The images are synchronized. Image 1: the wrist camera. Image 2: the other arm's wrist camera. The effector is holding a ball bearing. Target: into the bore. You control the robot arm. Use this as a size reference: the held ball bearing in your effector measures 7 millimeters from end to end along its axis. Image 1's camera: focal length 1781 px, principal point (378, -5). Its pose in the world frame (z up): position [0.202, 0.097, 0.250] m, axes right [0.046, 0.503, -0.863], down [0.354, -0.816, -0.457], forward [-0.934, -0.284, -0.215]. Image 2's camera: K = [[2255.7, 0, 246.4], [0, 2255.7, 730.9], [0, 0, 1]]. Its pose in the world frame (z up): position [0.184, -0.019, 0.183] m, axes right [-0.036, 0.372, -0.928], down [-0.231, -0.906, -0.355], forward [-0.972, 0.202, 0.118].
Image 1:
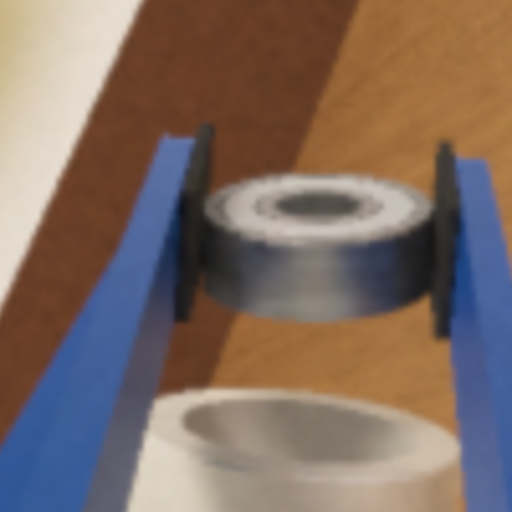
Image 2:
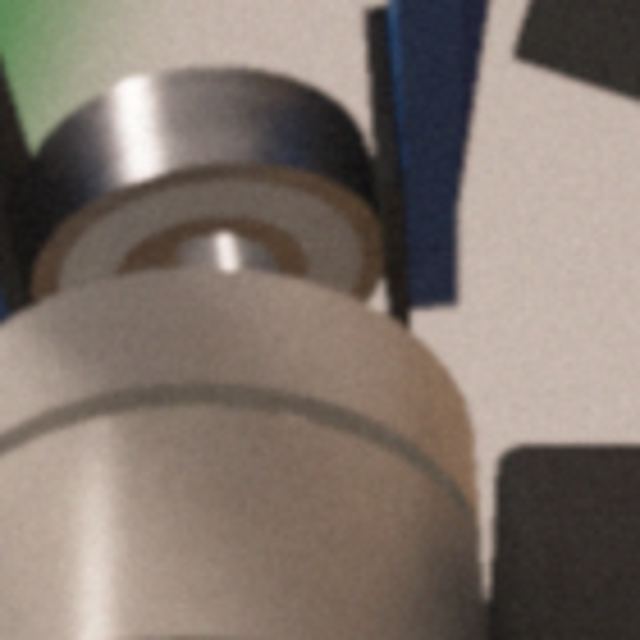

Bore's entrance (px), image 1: (299, 429)
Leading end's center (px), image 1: (318, 280)
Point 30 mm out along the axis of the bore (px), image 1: (336, 90)
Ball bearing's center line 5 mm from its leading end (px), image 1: (318, 225)
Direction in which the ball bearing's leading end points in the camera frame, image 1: [-0.01, 0.98, 0.18]
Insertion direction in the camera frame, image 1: [-0.11, 0.99, 0.01]
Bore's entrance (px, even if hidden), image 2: (205, 455)
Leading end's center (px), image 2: (210, 277)
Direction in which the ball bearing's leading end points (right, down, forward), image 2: [0.12, 0.91, -0.41]
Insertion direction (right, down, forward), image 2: [0.00, 0.84, -0.55]
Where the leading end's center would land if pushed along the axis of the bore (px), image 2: (208, 455)
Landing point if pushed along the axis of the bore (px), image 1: (301, 429)
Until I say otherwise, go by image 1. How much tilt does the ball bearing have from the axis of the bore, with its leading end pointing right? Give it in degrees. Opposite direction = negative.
6
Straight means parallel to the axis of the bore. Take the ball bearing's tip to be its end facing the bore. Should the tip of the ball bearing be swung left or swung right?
It should be swung left.
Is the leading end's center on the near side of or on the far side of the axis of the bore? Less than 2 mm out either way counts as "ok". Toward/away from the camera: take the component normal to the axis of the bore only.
ok
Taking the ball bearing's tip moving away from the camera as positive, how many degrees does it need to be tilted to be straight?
-10°
